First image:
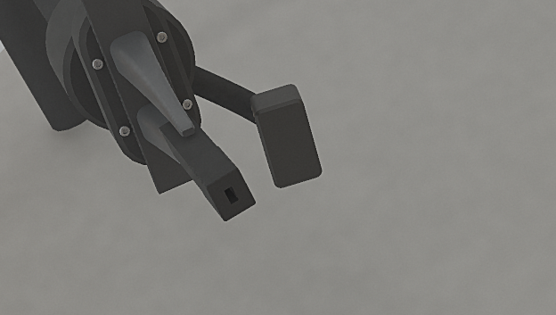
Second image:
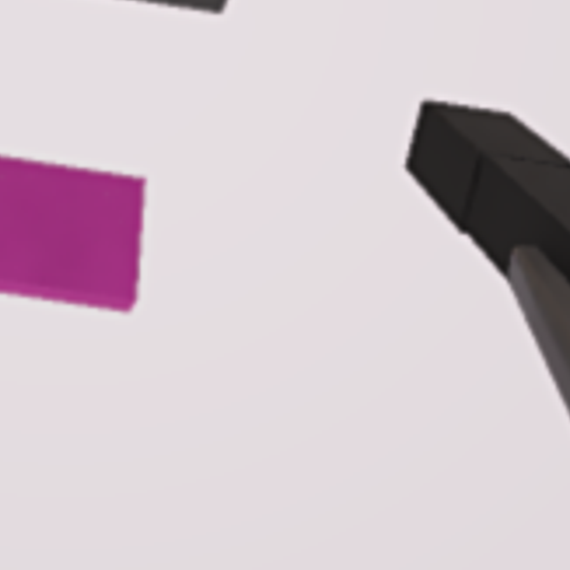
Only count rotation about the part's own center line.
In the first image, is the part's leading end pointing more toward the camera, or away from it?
Toward
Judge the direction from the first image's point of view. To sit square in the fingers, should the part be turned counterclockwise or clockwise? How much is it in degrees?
7 degrees clockwise
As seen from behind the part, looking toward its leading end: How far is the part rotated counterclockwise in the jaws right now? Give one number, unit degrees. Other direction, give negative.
-7
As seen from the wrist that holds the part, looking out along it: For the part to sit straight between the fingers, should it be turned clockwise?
No
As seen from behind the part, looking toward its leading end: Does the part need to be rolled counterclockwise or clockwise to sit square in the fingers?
Counterclockwise
